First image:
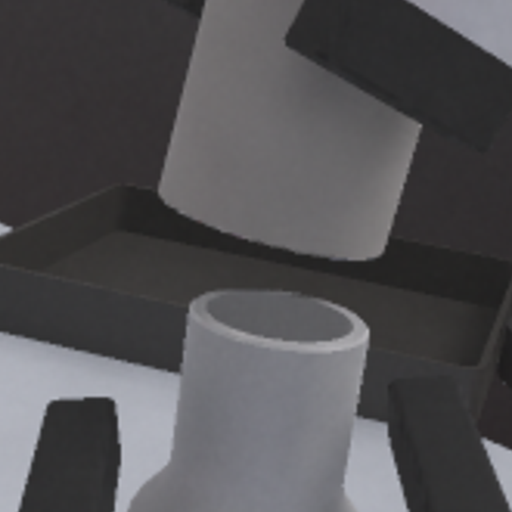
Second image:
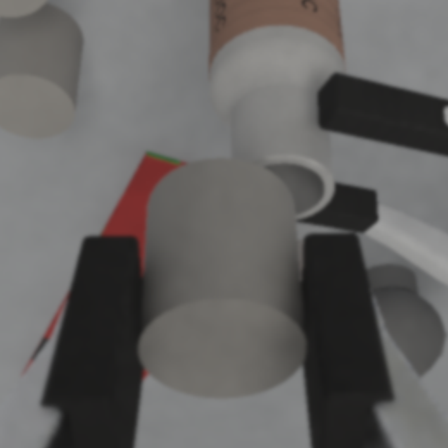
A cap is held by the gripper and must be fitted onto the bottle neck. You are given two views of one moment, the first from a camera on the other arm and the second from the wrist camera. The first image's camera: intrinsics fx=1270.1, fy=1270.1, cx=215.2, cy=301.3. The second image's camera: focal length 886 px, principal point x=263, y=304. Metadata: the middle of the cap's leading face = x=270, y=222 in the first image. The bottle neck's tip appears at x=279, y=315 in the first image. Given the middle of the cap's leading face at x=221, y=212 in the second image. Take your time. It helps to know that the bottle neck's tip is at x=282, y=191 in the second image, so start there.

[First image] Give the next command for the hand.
Tilt the cap's rear end 7° left and 3° to the near side, pivoting on its leading end. Shift the cap 2.4 mm right and 11.1 mm to the near side. Then slide it straight on.
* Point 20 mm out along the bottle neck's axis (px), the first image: x=308, y=123
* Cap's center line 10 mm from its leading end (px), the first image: x=294, y=133
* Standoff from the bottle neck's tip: 6.9 mm
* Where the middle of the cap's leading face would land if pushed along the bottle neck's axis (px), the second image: x=221, y=181
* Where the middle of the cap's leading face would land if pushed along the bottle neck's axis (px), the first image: x=261, y=282

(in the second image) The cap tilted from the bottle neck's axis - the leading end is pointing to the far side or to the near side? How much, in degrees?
8° to the far side
